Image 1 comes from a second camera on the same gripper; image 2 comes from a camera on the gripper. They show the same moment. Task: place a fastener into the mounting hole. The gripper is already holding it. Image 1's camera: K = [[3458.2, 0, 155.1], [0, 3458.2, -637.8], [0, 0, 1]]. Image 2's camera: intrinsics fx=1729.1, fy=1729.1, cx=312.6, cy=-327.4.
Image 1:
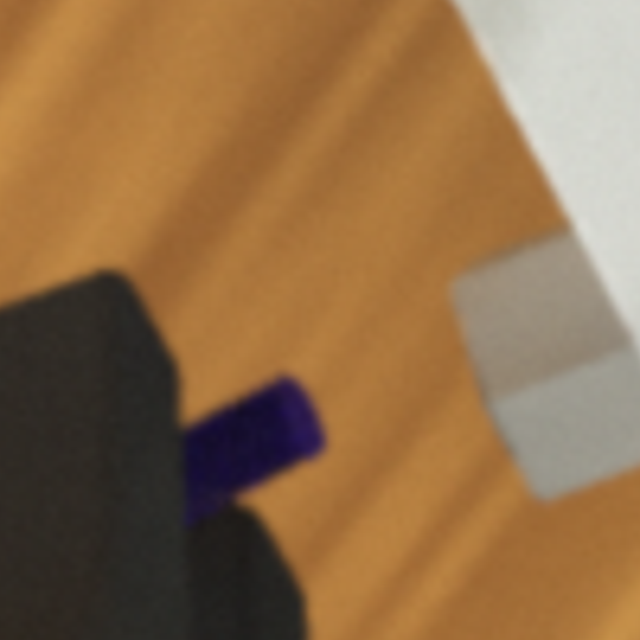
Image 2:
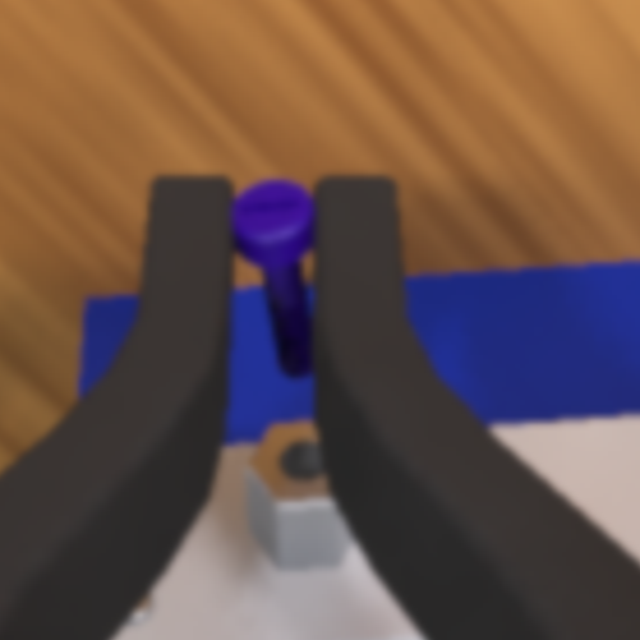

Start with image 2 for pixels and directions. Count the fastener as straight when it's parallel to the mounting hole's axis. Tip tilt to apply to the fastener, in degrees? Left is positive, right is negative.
+6°
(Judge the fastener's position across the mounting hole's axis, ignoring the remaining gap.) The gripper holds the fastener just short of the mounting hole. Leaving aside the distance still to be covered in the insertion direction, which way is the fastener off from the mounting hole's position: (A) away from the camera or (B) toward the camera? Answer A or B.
A
